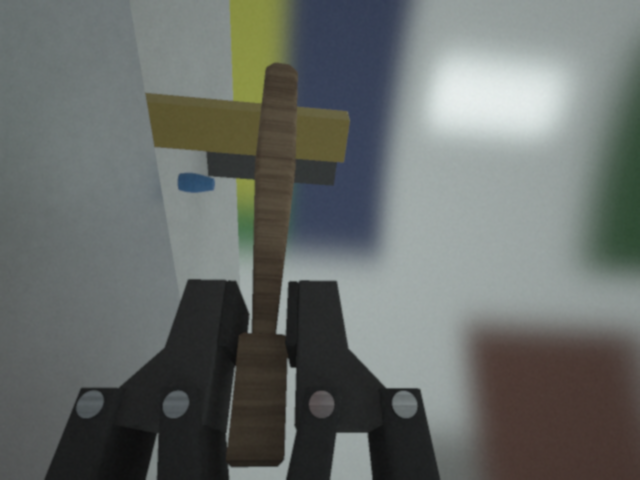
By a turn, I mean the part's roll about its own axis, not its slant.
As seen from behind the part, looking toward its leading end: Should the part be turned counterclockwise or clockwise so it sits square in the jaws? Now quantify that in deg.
counterclockwise, 9°
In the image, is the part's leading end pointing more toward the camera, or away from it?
away
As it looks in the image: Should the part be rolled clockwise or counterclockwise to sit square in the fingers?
counterclockwise
